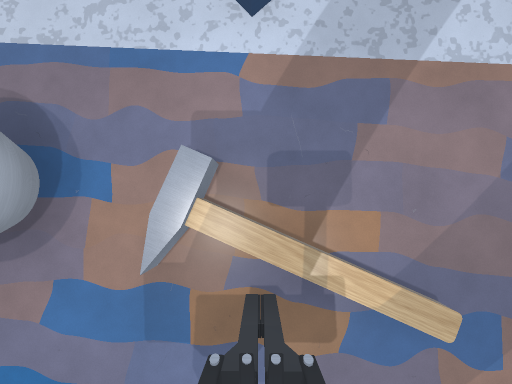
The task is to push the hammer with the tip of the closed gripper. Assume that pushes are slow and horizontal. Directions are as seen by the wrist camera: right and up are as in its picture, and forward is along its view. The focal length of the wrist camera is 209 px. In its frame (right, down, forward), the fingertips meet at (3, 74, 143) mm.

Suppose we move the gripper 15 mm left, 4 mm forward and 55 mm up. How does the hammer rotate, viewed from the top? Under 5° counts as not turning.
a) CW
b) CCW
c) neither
b

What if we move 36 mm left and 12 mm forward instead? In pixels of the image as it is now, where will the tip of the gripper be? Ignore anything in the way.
(211, 292)
